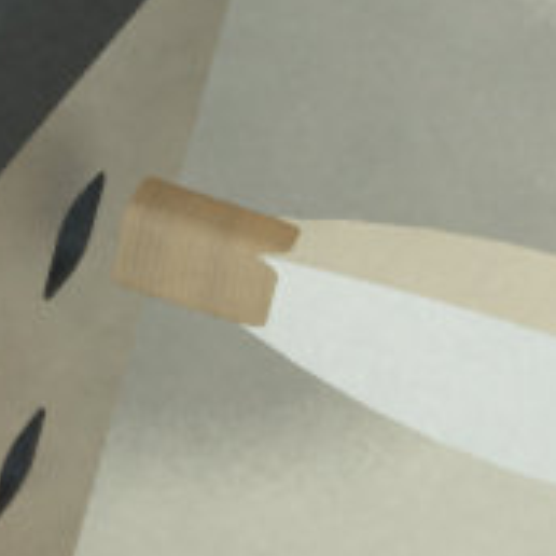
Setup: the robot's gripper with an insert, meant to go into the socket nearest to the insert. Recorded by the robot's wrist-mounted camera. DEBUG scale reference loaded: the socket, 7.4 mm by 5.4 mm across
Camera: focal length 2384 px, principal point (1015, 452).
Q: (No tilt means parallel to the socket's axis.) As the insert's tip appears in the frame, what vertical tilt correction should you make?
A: Tip tilted up
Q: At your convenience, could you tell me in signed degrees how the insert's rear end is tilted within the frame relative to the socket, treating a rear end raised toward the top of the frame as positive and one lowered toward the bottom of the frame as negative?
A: +7°
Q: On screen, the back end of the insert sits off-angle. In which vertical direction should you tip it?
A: Down
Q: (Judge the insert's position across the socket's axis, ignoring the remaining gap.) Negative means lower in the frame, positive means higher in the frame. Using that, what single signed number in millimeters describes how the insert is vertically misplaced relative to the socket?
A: +1.7 mm
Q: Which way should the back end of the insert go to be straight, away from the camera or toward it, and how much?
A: Toward the camera, 3 degrees.
